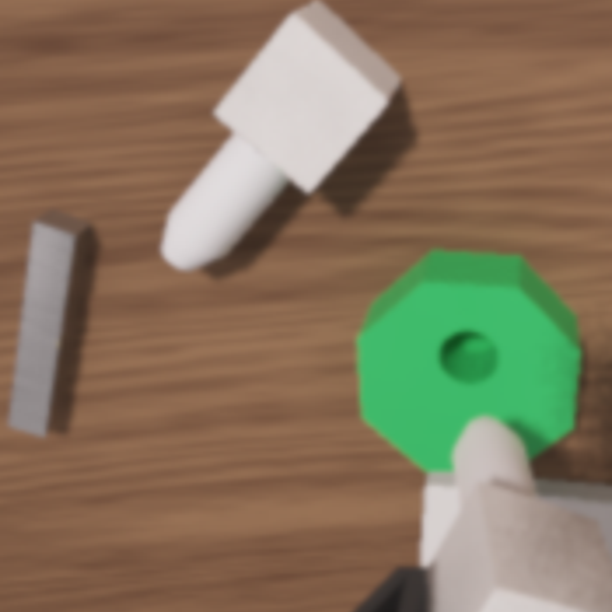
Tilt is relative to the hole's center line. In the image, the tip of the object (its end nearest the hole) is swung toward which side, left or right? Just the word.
left
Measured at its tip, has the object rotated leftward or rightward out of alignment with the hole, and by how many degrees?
Leftward, 9°
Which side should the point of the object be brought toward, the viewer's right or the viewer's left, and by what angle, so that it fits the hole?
The viewer's right, 9°
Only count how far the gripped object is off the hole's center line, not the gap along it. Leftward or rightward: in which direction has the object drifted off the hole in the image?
Rightward
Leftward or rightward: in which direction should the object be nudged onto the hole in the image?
Leftward
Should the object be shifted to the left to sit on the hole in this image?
Yes
